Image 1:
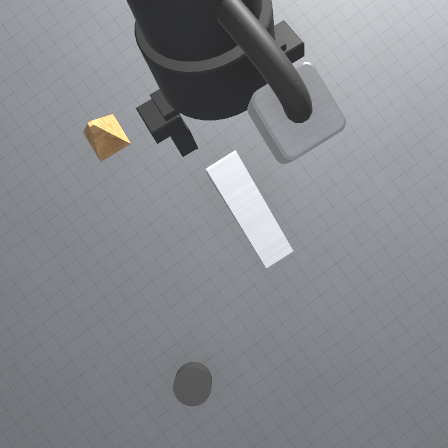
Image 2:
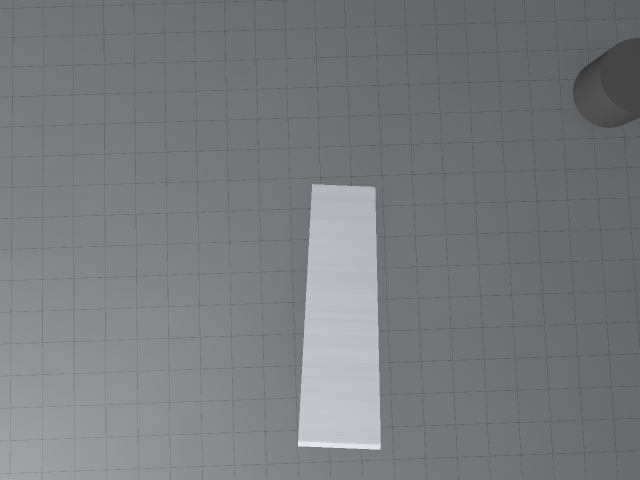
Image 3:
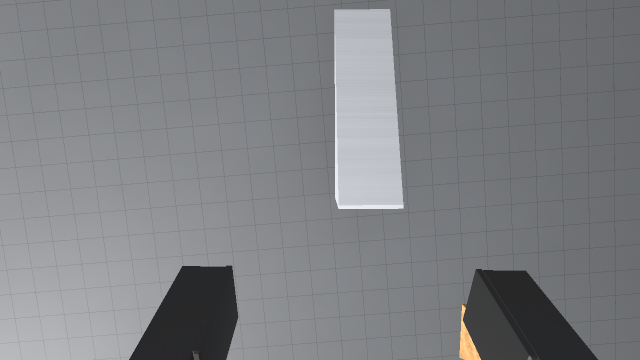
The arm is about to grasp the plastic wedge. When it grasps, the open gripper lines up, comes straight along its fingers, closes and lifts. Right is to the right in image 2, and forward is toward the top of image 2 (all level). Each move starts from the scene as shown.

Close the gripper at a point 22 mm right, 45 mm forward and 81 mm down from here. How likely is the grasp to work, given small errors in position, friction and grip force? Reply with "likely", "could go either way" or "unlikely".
unlikely

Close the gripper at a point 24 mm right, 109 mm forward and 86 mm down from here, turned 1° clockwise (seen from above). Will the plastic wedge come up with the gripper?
No

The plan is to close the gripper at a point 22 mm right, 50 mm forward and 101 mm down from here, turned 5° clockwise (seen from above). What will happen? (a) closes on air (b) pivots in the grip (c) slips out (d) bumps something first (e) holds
e

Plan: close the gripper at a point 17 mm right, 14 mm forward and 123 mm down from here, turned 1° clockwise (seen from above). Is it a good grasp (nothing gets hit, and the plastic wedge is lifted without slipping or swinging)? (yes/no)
no

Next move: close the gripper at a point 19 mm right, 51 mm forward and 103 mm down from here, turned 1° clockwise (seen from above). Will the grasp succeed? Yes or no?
Yes

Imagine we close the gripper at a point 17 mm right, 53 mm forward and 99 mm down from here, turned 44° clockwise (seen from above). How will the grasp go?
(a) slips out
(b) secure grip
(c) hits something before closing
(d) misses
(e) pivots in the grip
c

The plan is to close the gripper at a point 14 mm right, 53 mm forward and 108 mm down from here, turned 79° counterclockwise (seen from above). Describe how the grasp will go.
A finger hits the plastic wedge on the way in.
